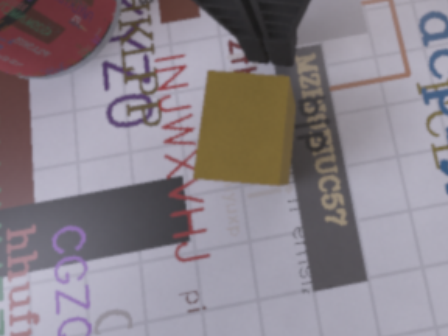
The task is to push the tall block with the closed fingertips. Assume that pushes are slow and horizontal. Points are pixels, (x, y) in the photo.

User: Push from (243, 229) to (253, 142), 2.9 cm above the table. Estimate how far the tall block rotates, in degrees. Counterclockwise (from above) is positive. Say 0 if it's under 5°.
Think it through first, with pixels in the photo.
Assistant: In the photo, it goes mostly up.
The center of mass is at (254, 135).
The push's line passes through the center of mass.
Pushing up, through the center of mass, slides it with almost no turn.
Answer: 0
